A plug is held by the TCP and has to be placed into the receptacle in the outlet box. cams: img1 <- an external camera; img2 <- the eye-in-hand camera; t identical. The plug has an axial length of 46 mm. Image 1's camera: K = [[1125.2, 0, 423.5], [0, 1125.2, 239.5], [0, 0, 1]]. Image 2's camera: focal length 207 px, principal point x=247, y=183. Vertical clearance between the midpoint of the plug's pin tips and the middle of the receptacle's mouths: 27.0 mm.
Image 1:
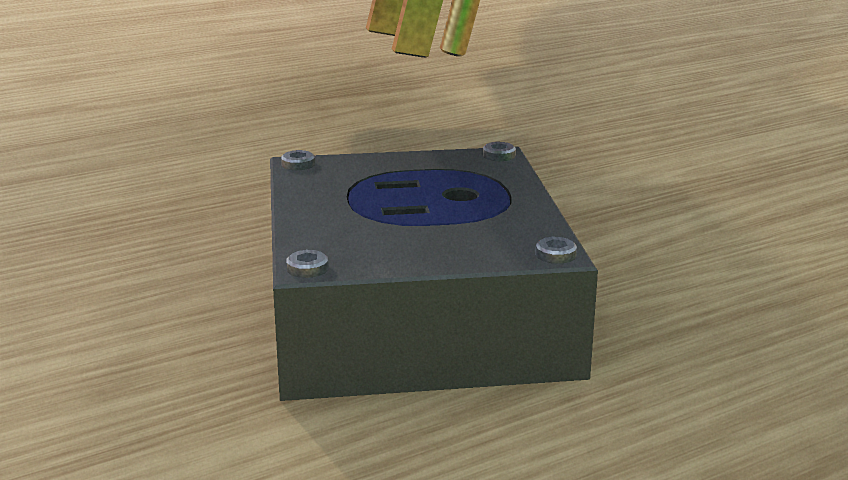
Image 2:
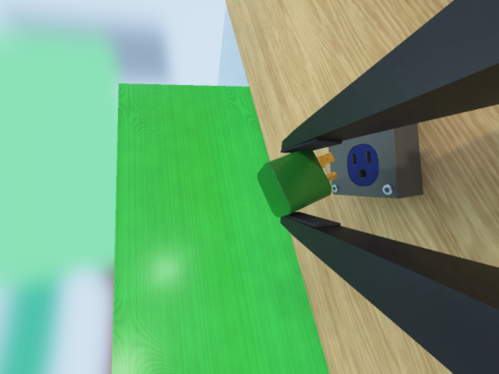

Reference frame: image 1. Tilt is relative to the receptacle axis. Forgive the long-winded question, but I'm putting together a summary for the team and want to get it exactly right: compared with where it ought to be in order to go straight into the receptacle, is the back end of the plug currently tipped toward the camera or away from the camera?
Away
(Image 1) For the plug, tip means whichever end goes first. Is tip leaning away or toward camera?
toward
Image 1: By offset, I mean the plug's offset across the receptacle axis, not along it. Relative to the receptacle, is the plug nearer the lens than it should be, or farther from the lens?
Farther
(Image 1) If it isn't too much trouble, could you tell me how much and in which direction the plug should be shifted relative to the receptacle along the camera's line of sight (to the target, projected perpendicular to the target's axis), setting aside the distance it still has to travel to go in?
1.6 mm toward the camera
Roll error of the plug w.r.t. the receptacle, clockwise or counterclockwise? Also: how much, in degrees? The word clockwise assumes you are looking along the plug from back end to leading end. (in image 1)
Counterclockwise, 15 degrees
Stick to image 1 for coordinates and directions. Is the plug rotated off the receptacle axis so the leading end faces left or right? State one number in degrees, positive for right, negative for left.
-14
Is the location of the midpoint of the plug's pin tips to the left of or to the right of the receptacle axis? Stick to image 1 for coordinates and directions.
Left
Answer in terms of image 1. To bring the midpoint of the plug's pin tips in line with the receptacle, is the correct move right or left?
Right
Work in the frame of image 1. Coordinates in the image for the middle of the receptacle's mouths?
x=428, y=195
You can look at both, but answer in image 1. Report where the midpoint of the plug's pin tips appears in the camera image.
x=422, y=48
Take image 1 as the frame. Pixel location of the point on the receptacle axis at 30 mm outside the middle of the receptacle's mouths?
x=429, y=33
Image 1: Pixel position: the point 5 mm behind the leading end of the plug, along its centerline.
x=429, y=20
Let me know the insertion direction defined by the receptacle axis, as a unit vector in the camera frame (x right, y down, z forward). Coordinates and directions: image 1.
[0.00, 0.91, 0.41]
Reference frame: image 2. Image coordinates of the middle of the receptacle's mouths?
x=361, y=165
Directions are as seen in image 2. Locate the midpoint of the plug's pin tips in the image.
x=330, y=166
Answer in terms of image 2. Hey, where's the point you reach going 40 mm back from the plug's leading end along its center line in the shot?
x=279, y=188
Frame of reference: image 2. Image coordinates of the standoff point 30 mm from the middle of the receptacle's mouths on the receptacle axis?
x=325, y=169
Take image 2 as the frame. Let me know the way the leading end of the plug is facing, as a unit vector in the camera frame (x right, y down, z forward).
[0.90, -0.35, 0.27]
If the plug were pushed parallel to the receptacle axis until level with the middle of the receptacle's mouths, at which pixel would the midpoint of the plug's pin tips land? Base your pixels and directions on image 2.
x=363, y=163
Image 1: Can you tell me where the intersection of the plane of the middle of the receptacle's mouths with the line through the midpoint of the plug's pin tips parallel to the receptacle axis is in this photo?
x=422, y=192
